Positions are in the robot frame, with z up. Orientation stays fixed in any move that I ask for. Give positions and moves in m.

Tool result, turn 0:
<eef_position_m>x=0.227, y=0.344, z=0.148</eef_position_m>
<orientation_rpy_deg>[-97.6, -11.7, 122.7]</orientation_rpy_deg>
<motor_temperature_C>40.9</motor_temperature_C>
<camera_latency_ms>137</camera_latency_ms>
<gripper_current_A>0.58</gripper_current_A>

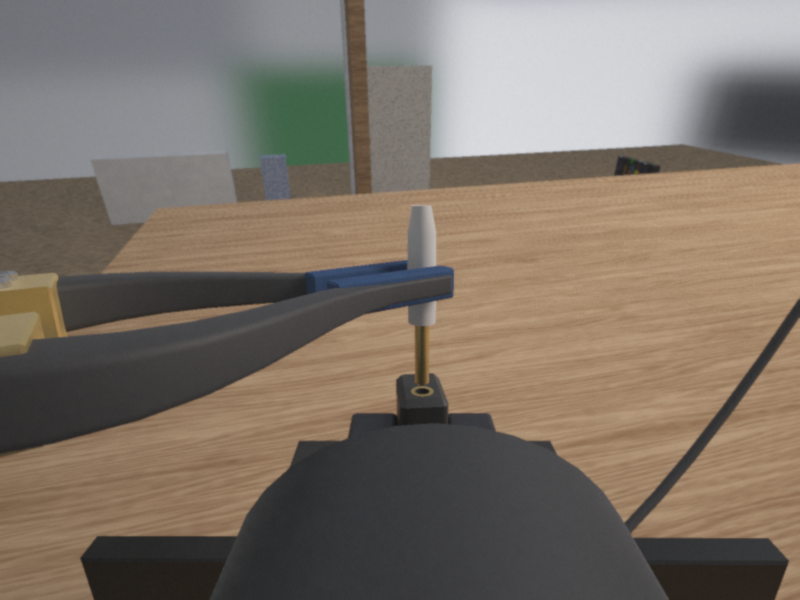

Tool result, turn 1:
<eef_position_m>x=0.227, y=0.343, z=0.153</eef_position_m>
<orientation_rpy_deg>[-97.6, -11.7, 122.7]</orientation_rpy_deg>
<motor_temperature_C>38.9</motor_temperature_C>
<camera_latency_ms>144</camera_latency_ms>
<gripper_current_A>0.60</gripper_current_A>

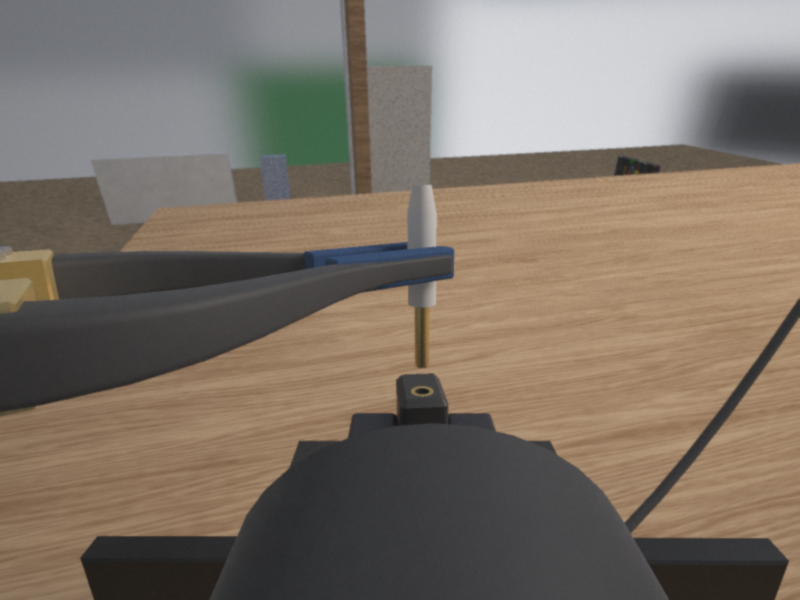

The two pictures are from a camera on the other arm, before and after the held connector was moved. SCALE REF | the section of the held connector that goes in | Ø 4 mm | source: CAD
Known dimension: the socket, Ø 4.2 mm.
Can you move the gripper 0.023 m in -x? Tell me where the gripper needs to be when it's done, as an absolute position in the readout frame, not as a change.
x=0.204, y=0.343, z=0.153
